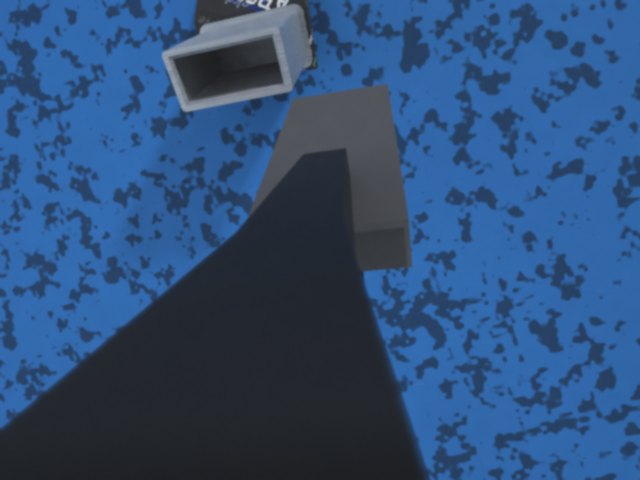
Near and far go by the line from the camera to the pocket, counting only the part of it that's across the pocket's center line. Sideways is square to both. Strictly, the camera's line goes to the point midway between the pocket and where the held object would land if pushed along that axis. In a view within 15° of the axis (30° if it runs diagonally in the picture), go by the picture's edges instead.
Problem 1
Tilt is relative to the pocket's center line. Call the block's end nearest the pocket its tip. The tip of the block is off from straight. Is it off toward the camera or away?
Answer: toward

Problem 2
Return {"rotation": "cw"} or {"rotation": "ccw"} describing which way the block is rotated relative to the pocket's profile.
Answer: {"rotation": "cw"}

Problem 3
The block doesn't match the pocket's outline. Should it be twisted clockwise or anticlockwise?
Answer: anticlockwise

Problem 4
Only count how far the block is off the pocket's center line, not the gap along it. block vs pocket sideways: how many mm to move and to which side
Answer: 34 mm, left

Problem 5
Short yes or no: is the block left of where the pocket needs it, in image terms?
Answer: No

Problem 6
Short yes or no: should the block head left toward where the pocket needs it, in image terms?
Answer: Yes

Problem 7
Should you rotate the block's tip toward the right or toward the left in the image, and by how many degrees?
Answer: Toward the right, 2°

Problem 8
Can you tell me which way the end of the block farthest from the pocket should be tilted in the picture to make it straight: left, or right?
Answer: Left

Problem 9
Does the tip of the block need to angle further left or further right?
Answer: Further right
